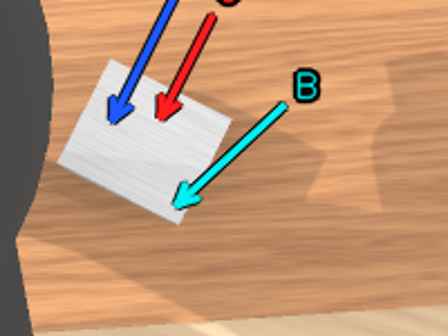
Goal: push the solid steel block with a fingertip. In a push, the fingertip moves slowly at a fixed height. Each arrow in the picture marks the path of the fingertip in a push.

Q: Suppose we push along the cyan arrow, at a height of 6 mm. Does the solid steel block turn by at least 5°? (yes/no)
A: yes
